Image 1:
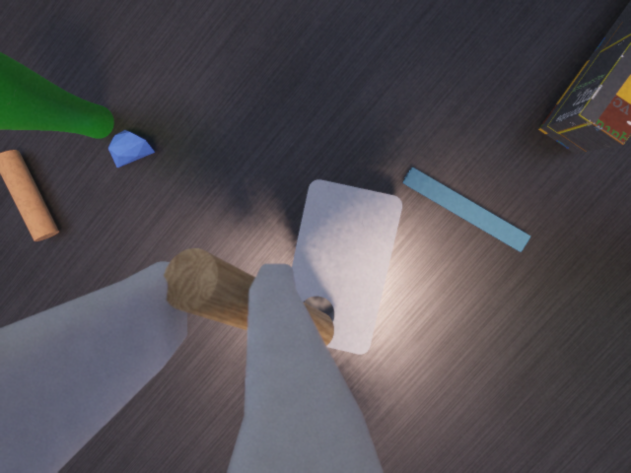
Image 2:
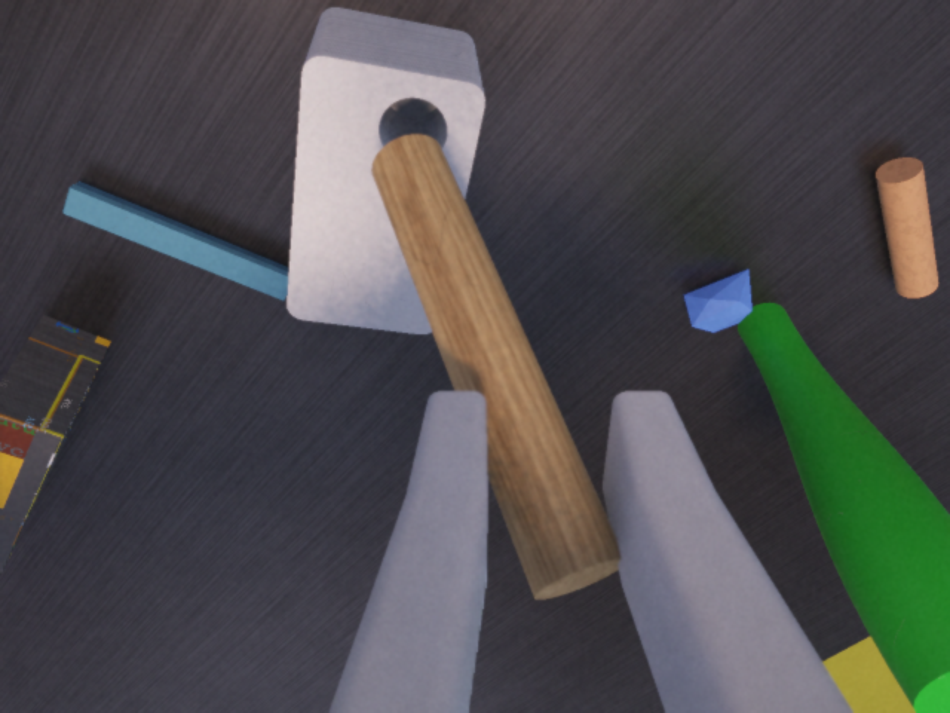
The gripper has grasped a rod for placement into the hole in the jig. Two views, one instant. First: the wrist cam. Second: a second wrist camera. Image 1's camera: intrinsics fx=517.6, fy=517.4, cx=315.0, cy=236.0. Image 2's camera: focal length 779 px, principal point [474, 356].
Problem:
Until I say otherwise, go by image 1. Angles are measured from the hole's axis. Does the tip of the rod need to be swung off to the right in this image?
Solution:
No.

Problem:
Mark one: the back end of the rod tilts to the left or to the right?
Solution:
left

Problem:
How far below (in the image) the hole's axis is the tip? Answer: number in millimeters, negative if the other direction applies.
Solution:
2

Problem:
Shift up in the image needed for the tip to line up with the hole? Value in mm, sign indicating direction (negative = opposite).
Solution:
2

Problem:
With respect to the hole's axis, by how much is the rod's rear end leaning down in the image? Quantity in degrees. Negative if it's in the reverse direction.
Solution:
-22

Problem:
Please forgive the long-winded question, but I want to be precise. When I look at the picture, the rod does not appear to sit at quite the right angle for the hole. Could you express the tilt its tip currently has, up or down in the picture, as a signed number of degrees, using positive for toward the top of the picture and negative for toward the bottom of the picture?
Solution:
-22°
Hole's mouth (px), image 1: [316, 314]
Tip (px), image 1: [315, 330]
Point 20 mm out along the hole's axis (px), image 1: [313, 325]
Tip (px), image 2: [407, 162]
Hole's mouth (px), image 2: [413, 131]
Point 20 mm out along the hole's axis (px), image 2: [413, 169]
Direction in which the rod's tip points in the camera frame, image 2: [-0.34, -0.83, 0.45]
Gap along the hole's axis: 21 mm
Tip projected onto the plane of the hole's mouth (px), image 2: [408, 123]
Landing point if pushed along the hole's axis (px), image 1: [319, 318]

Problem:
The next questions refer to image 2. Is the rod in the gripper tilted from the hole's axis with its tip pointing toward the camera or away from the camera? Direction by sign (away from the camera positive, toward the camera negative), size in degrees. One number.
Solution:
-21

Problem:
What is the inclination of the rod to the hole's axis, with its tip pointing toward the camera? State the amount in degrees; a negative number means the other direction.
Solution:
21
